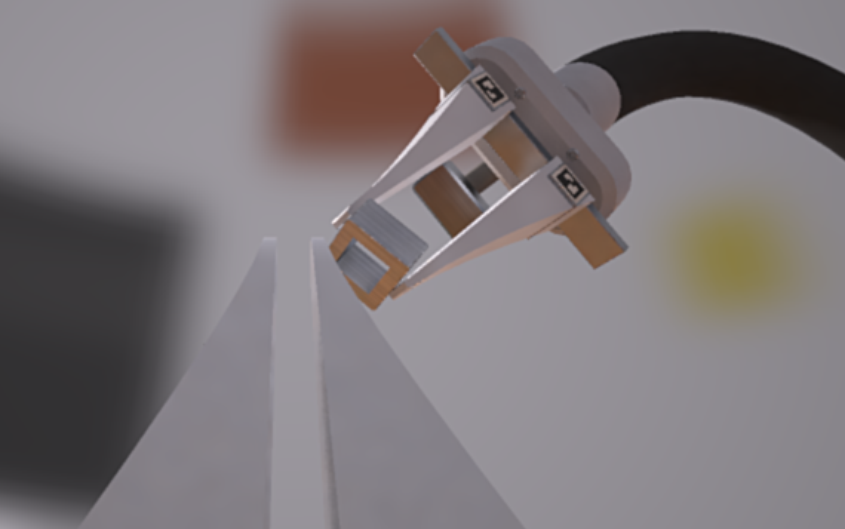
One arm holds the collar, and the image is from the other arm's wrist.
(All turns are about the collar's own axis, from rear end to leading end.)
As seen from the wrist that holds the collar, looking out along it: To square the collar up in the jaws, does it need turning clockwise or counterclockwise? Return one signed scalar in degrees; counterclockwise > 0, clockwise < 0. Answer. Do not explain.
10.0
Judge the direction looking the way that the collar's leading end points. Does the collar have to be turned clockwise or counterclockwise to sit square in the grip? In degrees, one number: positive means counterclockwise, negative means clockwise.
10.0
